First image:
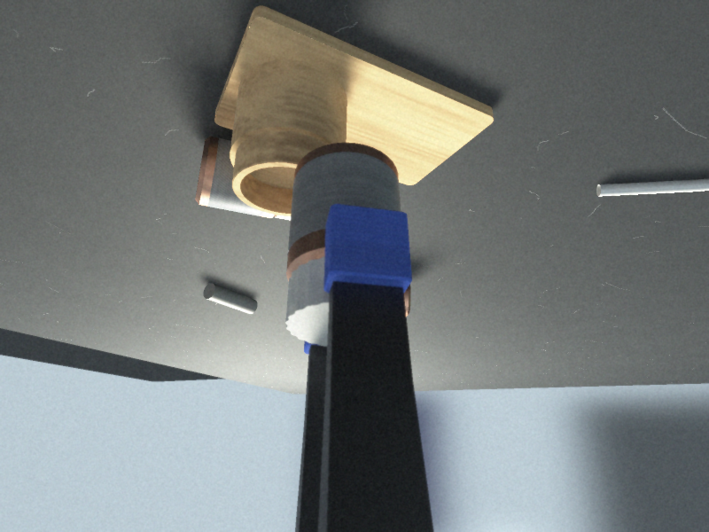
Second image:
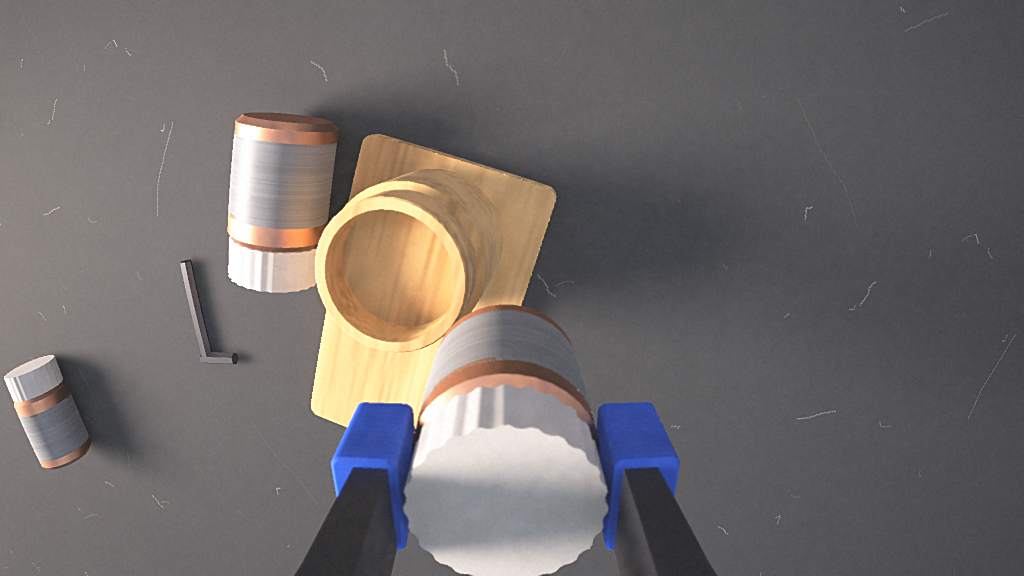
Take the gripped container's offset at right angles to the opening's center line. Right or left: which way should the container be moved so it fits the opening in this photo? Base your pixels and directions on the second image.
left

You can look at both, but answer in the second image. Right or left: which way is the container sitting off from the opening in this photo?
right

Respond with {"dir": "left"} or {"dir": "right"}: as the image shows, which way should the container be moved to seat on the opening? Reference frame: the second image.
{"dir": "left"}

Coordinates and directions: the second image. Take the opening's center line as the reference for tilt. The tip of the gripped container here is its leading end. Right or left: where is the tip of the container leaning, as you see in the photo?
left

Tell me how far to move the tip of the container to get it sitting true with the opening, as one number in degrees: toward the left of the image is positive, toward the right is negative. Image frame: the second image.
-9°

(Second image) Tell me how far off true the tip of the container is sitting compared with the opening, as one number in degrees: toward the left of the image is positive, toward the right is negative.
9°

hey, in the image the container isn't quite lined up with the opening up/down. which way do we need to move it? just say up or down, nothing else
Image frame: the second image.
up
